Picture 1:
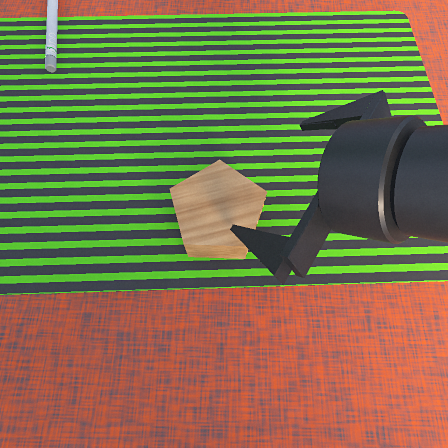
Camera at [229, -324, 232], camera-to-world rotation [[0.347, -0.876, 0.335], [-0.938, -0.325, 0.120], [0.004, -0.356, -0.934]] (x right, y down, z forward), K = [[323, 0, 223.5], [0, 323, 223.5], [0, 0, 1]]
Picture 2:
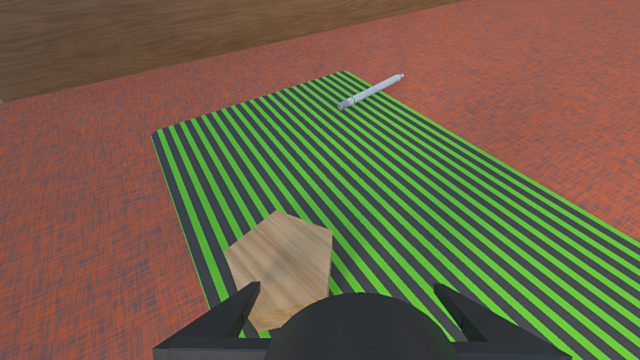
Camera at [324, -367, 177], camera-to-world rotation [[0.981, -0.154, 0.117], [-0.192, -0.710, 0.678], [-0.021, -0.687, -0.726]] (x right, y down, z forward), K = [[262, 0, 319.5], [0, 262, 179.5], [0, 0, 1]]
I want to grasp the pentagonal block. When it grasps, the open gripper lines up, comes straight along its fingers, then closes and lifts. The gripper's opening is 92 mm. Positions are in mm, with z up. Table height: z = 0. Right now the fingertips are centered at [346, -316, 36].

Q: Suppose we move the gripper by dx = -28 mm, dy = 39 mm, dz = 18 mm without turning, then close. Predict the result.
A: The fingers miss it, and close on air.
